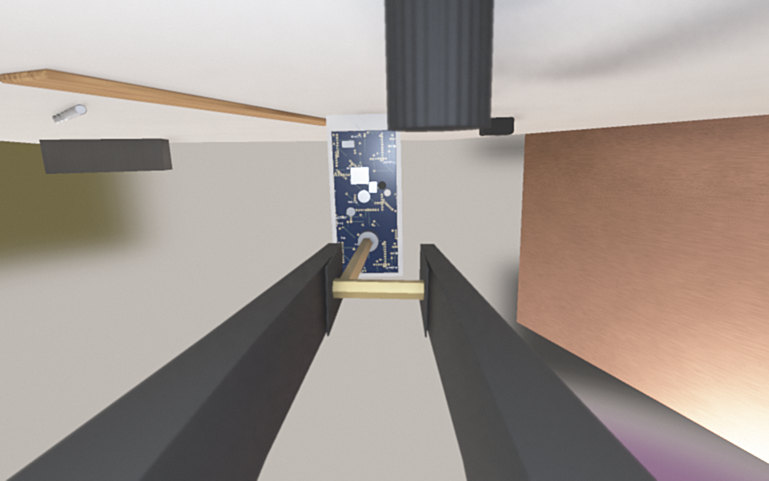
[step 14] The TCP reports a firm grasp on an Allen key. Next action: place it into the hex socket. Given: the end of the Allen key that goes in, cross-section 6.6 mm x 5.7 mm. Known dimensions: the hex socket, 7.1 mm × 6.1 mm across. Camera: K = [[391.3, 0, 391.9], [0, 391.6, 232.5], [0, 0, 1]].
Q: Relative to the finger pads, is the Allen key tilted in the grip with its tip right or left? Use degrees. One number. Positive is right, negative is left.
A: 1.5

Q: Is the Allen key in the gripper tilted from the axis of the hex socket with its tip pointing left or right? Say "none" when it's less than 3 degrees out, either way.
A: none

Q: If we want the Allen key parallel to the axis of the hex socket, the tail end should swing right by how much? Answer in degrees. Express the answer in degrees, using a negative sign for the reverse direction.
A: 1.5

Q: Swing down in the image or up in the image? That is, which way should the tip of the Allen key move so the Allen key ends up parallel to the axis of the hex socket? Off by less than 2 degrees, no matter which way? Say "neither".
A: neither

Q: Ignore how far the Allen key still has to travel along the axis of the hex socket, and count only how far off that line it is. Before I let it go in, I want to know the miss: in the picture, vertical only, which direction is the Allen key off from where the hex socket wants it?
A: Up

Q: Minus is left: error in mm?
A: 0.9 mm

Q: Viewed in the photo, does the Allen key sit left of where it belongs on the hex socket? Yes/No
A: No

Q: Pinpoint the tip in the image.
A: (366, 243)

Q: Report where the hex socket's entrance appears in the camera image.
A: (368, 241)

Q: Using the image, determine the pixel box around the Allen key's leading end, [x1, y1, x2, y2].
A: [360, 237, 372, 248]

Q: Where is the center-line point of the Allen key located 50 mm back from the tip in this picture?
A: (354, 267)

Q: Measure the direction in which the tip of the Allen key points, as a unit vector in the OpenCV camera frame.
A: [0.04, -0.17, 0.98]

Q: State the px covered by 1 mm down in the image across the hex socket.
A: 1.6

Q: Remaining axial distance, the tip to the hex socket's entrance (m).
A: Hard to tell when looking along the axis: about 0.0130 to 0.0370 m. A side view would settle it.

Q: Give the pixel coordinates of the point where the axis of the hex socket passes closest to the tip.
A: (365, 251)

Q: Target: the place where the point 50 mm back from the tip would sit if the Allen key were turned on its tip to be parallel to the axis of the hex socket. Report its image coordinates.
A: (357, 270)

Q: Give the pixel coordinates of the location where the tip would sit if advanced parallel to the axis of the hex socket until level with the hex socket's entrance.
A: (369, 234)
